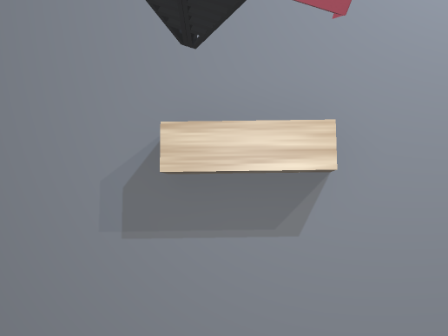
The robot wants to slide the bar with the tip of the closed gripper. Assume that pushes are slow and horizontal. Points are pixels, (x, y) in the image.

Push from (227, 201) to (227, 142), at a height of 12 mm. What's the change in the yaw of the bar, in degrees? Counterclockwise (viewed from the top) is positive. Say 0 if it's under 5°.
-24
